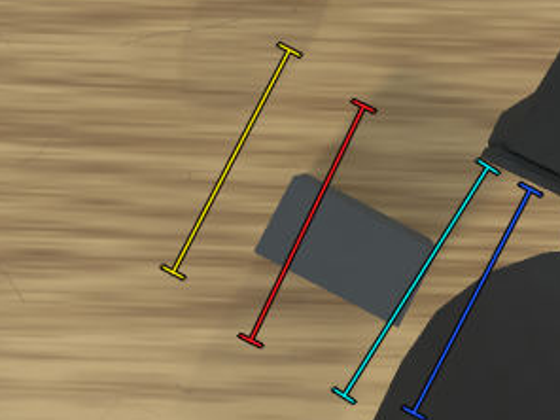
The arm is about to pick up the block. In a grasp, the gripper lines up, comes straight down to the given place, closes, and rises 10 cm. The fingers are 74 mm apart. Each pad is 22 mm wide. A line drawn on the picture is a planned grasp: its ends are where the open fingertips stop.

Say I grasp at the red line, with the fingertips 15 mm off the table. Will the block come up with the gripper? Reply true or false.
true
